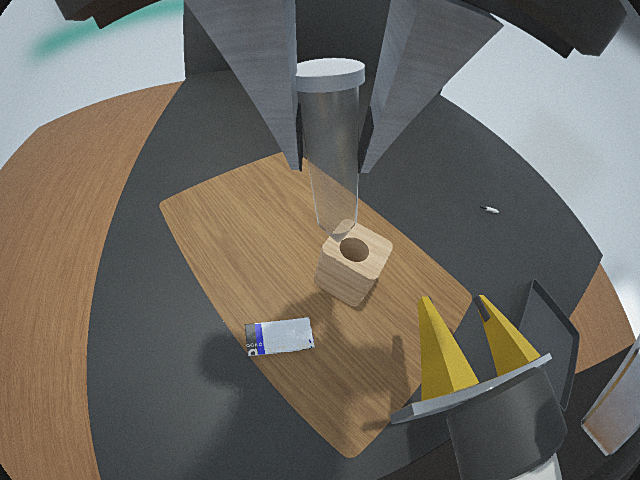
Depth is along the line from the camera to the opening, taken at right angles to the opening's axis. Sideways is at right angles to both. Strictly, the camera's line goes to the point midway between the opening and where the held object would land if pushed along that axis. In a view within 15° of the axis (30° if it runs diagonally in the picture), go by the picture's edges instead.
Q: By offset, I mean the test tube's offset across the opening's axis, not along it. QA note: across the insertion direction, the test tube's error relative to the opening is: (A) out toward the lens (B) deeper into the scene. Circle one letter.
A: A
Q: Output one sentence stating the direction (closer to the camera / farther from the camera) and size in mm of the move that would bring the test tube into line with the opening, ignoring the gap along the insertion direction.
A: Move it 19.0 mm farther from the camera.
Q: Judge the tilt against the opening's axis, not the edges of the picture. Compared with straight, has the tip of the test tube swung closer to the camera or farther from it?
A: farther
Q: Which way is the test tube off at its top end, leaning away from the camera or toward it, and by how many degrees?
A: Toward the camera, 9°
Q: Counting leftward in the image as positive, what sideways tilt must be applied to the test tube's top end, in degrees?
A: -12°
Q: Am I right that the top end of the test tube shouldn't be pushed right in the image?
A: No
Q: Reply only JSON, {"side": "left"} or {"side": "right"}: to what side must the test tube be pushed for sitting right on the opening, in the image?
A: {"side": "right"}
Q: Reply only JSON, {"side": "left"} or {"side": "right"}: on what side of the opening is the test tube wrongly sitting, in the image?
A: {"side": "left"}
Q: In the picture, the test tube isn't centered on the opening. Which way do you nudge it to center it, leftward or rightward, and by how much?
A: Rightward, 12.9 mm
